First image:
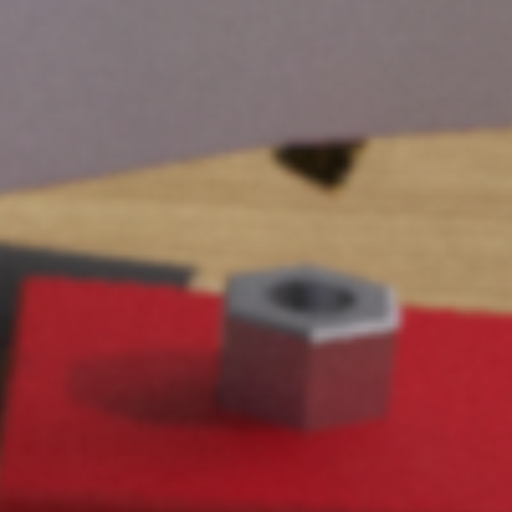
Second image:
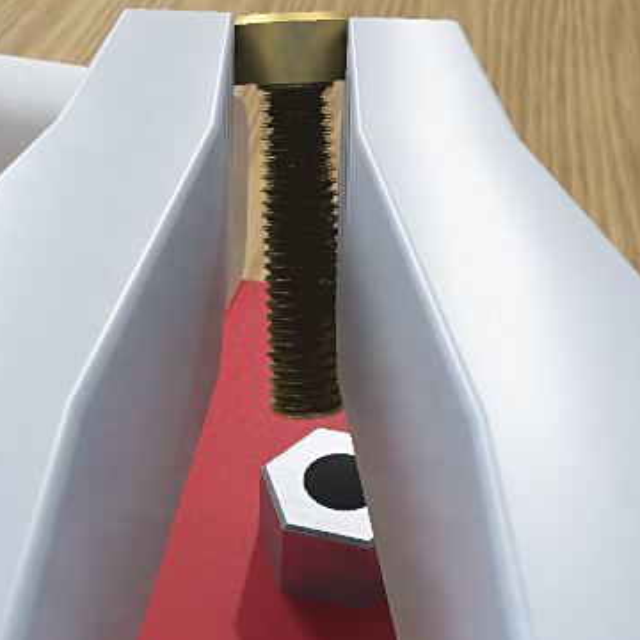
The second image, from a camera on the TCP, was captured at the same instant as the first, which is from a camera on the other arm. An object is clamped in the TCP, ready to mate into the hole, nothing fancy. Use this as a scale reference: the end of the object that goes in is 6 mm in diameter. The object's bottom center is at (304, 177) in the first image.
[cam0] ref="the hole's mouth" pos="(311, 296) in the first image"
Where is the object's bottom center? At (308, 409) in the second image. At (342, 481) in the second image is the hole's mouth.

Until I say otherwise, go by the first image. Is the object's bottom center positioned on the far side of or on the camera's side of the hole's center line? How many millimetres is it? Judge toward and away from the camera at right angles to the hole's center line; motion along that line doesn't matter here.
2.8 mm to the far side

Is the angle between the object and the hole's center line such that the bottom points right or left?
left

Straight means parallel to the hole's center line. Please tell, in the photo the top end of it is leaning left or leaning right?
right

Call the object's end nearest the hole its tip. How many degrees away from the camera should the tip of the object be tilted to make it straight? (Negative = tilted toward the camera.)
12.4°

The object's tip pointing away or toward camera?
toward
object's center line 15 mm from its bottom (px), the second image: (300, 212)
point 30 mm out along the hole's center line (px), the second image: (367, 150)
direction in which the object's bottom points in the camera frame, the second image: [0.04, 1.00, 0.07]
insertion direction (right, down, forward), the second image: [-0.04, 0.86, 0.50]
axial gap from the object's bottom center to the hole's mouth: 7.5 mm
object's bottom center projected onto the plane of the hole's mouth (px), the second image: (304, 483)
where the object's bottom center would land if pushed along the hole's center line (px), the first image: (295, 280)
